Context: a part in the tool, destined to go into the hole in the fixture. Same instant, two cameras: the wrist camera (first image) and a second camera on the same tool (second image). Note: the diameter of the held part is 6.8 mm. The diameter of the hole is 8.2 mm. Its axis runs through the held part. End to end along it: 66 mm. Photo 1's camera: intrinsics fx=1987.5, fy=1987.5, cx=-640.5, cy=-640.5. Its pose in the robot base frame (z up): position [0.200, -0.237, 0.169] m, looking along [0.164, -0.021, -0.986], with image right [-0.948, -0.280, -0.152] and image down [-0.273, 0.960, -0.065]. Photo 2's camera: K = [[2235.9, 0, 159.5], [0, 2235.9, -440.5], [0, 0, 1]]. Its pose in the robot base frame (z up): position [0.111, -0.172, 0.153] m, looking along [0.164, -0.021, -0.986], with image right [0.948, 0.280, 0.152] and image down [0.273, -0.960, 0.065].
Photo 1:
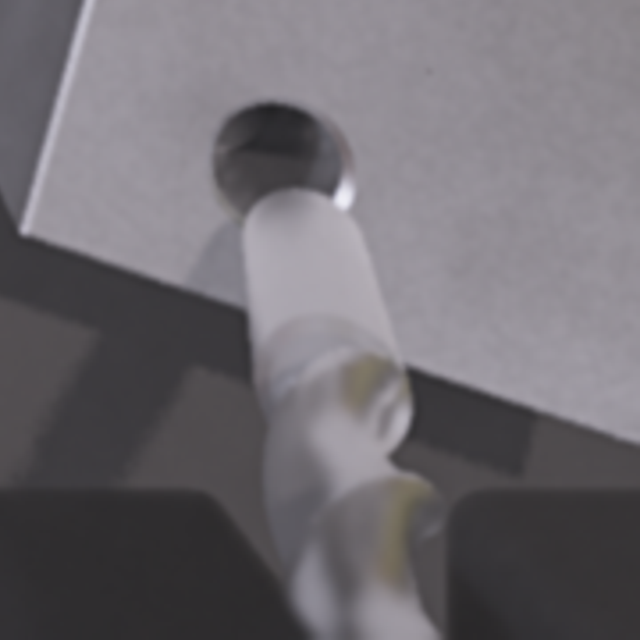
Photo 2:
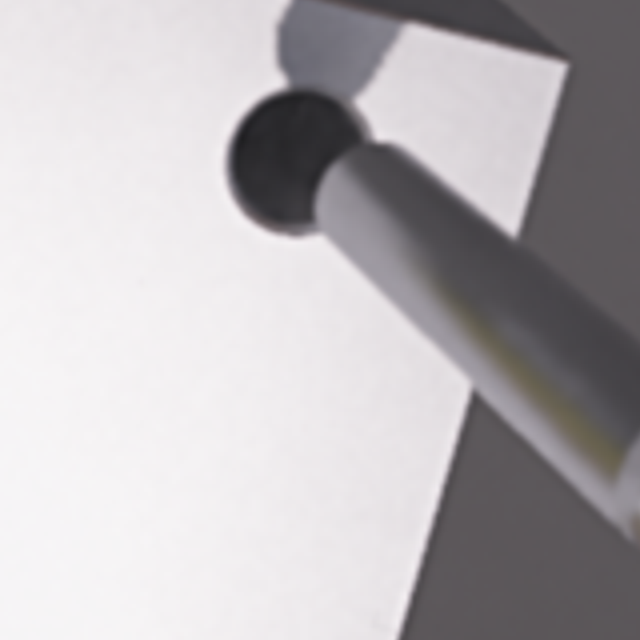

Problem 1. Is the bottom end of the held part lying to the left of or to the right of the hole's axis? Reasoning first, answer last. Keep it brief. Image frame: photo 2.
Leading end at [366, 193], hole at [300, 161]
Gap along the axis ≈ 9.8 mm
Pushed straight in, it lands at [325, 135]
Its miss has a component of 24.8 px to the right
Scale that way ≈ 16.68 px/mm
Offset = 24.8 / 16.68 = 1.5 mm
So: Right
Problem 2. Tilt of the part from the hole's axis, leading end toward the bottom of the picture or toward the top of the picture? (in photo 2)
Up
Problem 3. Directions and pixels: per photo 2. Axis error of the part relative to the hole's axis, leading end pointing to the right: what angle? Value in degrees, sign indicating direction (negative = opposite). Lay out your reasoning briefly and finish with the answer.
Leading end at [366, 193]
20 mm back along its center line: [568, 376]
If it were straight, that would be at [473, 344]
The difference has a component of 101.2 px to the right
At about 21.03 px/mm, that's 101.2 / 21.03 = 4.8 mm
Its tail end leans asin(4.8 / 20) = 14° that way, so its leading end points to the left
So: -14
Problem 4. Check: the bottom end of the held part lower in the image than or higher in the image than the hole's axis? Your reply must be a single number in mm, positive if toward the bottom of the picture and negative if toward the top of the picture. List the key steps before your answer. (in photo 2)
Leading end at [366, 193], hole at [300, 161]
Gap along the axis ≈ 9.8 mm
Pushed straight in, it lands at [325, 135]
Its miss has a component of 24.4 px toward the top of the picture
Scale that way ≈ 16.7 px/mm
Offset = 24.4 / 16.7 = 1.5 mm
So: -1.5
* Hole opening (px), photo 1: [279, 168]
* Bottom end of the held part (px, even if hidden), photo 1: [303, 245]
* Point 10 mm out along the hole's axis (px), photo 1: [329, 223]
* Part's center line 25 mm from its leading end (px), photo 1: [327, 365]
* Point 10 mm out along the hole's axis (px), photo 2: [340, 222]
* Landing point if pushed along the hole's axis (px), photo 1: [256, 189]
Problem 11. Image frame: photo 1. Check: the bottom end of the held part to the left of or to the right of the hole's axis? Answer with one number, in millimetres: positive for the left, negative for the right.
1.5
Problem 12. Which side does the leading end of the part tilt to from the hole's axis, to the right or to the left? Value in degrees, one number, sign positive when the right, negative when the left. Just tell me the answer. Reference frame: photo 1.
14
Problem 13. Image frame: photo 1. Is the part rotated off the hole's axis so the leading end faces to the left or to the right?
Right
